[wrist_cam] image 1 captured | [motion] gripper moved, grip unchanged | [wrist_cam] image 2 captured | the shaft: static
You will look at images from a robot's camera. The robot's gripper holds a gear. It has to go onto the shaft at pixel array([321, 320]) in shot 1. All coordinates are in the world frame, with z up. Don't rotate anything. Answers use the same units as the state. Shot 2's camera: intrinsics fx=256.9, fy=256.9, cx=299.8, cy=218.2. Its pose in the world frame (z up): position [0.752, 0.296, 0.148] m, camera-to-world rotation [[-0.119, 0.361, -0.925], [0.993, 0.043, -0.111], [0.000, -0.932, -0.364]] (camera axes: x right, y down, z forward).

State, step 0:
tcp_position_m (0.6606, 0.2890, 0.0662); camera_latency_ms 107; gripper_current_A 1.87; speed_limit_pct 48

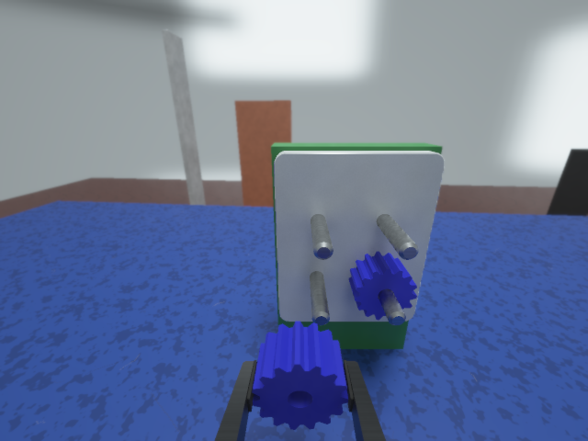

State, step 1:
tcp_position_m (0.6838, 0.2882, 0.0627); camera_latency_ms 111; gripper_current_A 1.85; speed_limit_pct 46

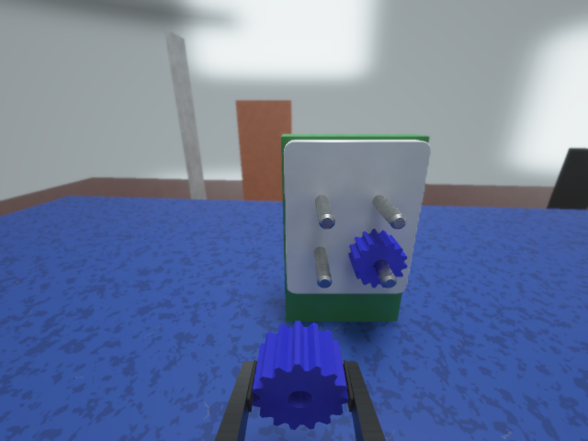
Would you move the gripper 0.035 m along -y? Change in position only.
(0.0000, -0.0350, 0.0000)
